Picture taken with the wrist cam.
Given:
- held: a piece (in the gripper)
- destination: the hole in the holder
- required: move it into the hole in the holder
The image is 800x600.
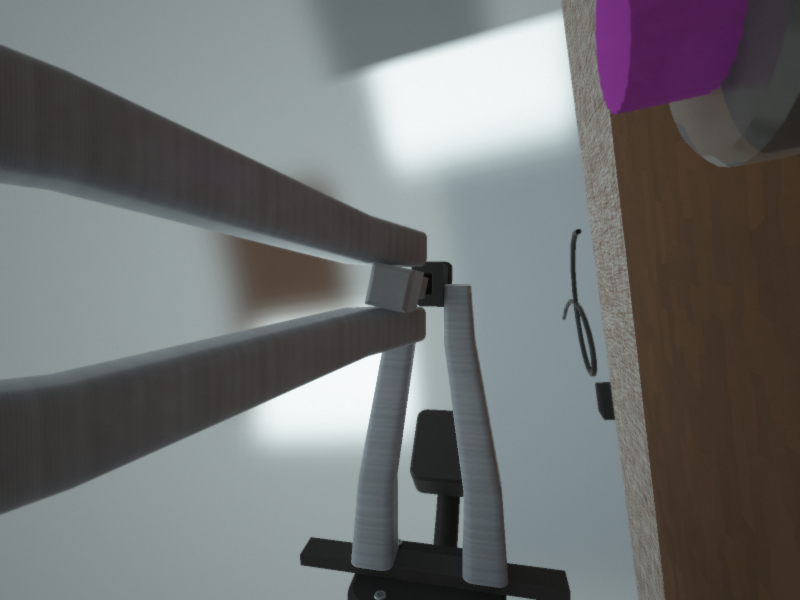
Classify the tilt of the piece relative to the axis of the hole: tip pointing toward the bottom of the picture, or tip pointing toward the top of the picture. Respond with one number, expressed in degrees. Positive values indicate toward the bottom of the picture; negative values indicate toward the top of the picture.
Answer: 0
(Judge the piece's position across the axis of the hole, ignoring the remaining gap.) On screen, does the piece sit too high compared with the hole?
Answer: No
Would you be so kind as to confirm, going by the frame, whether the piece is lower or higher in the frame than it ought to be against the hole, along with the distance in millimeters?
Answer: Lower, 1.3 mm
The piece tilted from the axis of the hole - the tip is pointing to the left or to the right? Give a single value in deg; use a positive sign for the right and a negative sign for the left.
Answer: 0
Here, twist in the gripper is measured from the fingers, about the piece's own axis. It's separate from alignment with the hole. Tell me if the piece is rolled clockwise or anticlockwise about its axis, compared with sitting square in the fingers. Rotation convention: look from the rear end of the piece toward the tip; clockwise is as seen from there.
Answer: Clockwise
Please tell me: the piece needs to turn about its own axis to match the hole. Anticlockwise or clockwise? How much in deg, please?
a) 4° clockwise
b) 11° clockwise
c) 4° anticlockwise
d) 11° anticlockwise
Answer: d
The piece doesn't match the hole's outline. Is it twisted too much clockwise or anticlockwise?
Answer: clockwise
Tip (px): (422,287)
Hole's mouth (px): (427,283)
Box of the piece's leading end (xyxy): [415, 276, 428, 298]
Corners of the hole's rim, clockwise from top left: (422,273), (432,273), (431,294), (422,294)
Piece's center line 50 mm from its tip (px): (391,287)
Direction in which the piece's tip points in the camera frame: [0.20, -0.03, 0.98]
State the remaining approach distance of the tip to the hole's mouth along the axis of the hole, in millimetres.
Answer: Unclear from nearly end-on: roughly 0 to 13 mm. A look from the side would settle it.
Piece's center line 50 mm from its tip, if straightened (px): (391,287)
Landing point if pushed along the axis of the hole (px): (425,287)
